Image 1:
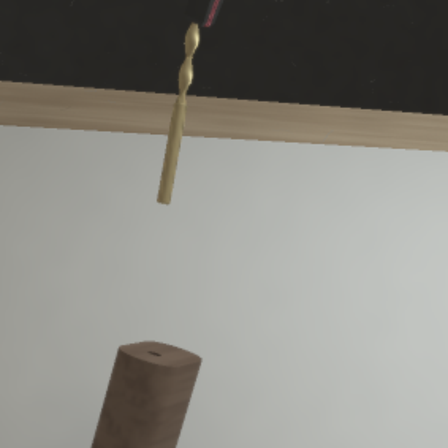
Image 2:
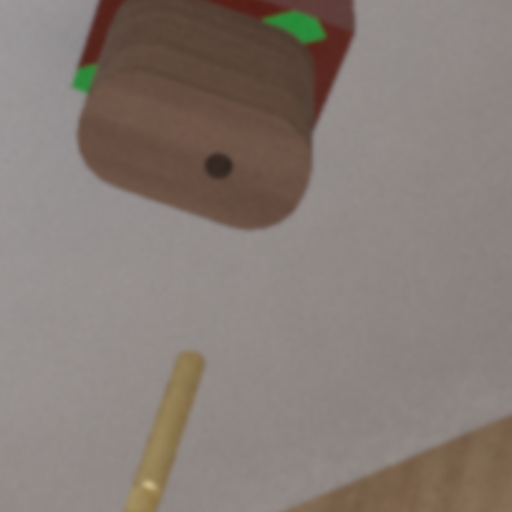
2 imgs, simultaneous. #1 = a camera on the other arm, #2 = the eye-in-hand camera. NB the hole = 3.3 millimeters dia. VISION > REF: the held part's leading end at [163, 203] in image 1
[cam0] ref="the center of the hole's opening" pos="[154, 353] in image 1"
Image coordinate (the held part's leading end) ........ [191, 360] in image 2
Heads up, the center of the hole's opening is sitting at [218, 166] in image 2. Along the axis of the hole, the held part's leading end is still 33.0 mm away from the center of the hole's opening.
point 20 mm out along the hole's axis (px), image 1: [178, 269]
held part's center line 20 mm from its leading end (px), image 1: [179, 112]
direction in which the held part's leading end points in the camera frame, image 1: [-0.18, 0.97, 0.16]
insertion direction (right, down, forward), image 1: [-0.27, 0.92, 0.28]
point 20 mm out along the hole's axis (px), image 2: [207, 241]
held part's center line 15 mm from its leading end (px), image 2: [160, 451]
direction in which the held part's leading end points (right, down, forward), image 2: [0.25, -0.64, 0.73]
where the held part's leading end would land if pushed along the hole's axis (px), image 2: [211, 222]
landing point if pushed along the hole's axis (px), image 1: [124, 344]
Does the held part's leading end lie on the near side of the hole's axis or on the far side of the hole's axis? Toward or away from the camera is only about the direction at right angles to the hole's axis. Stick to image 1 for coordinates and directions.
far side
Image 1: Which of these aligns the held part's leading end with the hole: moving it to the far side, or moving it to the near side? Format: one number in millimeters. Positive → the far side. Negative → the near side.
-1
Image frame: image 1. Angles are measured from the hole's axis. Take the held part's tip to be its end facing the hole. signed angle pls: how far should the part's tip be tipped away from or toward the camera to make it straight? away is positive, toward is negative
+7.4°
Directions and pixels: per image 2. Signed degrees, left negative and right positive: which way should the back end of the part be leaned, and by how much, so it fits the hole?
+6.5°
